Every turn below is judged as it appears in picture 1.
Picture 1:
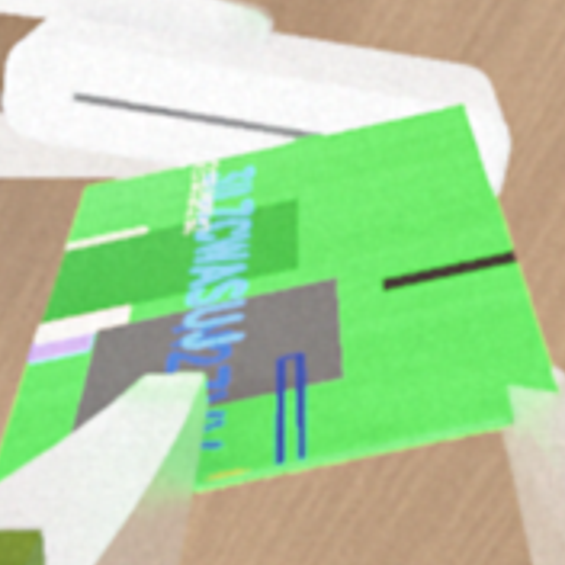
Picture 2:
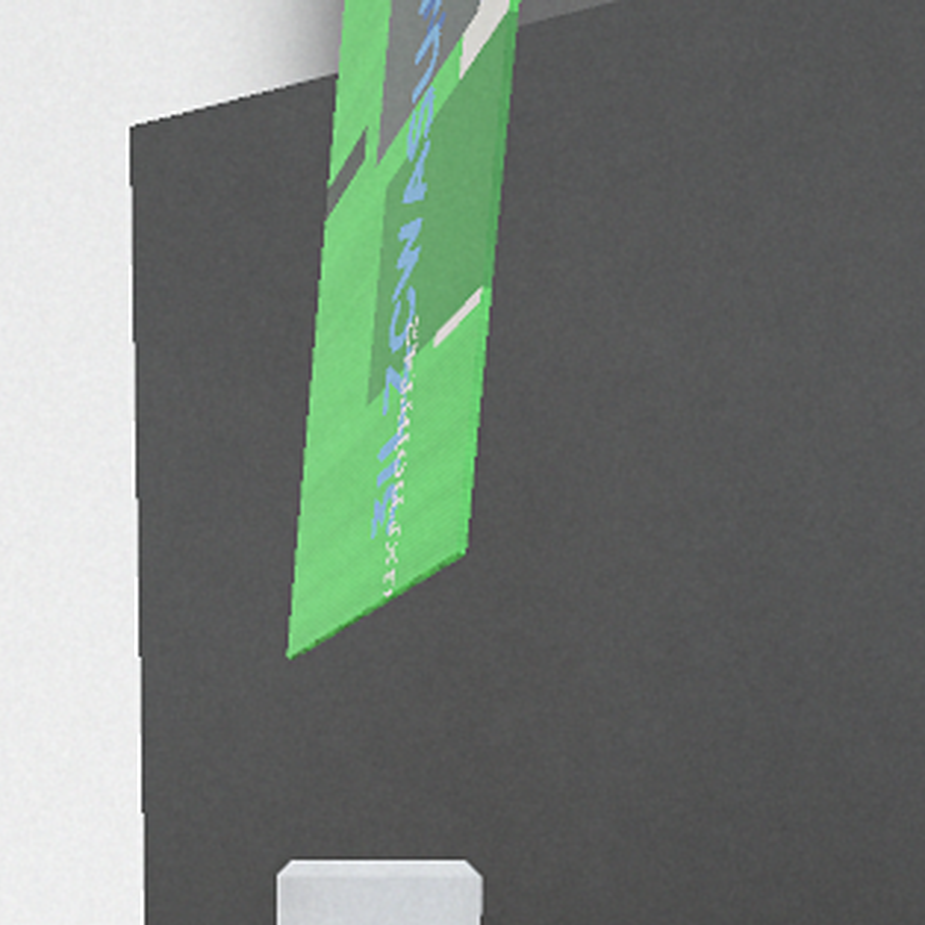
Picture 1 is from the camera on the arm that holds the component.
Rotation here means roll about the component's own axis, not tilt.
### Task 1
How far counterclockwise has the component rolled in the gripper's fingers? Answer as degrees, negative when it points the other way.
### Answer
+12
